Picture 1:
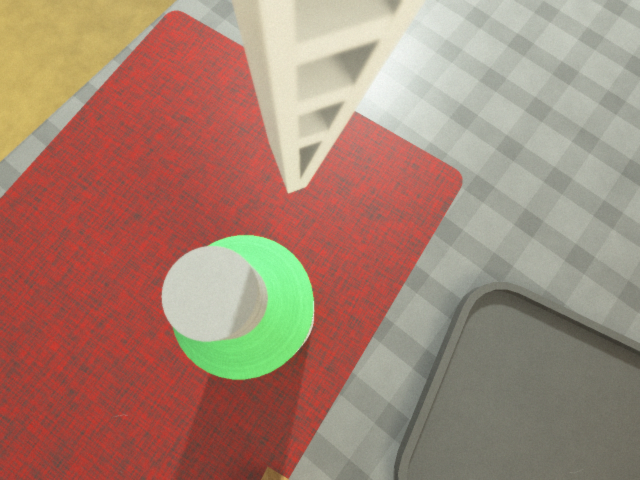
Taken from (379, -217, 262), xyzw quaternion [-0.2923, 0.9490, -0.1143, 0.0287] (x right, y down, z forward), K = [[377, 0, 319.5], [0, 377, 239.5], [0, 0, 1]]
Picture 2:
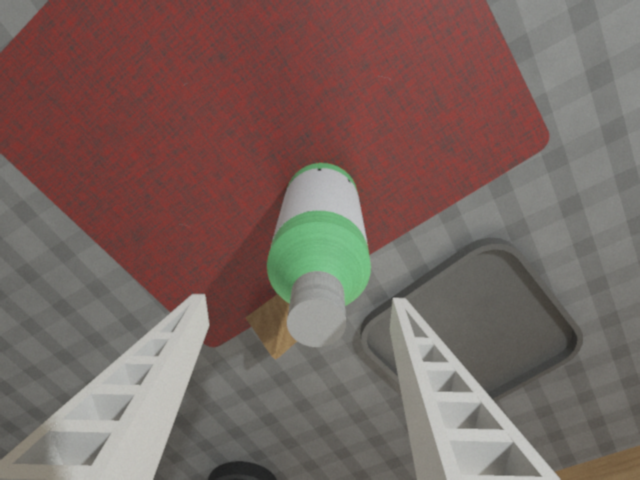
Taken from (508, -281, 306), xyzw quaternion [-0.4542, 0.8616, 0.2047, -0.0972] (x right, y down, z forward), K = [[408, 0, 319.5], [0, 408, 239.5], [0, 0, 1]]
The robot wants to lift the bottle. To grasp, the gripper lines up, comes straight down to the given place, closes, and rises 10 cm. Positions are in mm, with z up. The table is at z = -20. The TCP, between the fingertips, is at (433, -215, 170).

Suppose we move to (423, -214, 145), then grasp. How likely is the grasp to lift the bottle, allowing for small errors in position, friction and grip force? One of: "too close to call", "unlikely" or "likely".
too close to call
